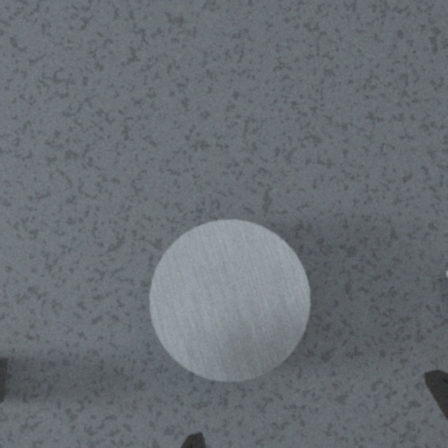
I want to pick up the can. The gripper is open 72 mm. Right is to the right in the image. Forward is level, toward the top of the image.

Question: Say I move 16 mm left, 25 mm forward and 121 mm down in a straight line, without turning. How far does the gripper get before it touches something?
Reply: About 115 mm
